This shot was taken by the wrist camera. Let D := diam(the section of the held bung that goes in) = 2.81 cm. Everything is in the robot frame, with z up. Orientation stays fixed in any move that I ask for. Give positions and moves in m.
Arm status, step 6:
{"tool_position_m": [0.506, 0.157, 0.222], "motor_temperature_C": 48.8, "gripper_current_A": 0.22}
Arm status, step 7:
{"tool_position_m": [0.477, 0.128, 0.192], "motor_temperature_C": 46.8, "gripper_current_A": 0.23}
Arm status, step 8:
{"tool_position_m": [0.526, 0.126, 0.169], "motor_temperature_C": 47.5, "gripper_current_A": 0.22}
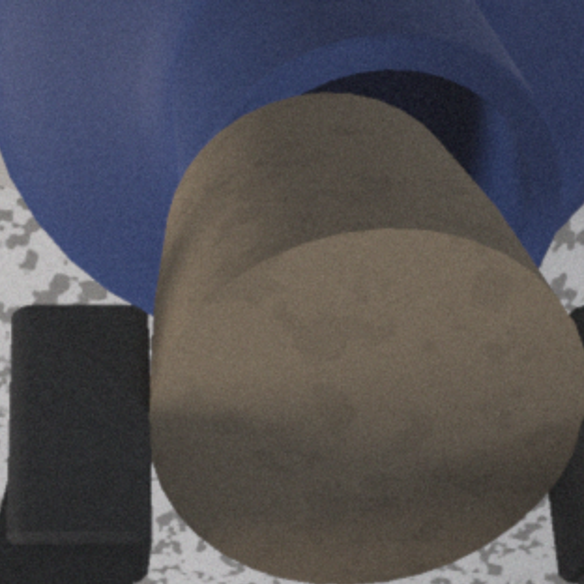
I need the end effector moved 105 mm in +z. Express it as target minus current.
[0.000, 0.000, 0.105]
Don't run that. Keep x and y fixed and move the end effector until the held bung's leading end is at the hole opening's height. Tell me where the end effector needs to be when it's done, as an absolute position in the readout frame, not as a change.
[0.526, 0.126, 0.157]
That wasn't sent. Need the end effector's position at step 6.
[0.506, 0.157, 0.222]
